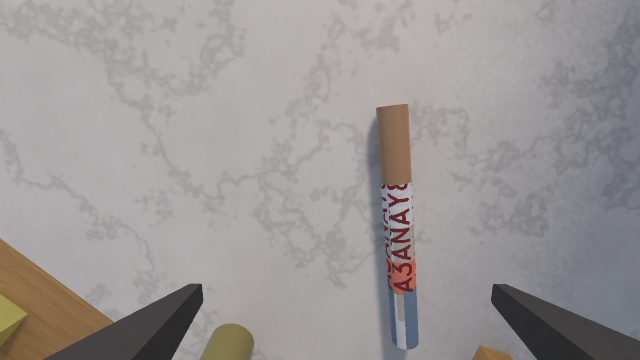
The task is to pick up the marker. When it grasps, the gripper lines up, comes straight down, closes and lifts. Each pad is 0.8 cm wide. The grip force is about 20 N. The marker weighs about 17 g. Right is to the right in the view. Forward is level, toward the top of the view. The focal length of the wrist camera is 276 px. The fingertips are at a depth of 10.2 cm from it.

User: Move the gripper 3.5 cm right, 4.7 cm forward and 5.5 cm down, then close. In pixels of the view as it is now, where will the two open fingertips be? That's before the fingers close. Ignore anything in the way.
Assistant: [304, 151] and [506, 151]

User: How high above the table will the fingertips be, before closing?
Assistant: 0.8 cm

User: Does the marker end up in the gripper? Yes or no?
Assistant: Yes
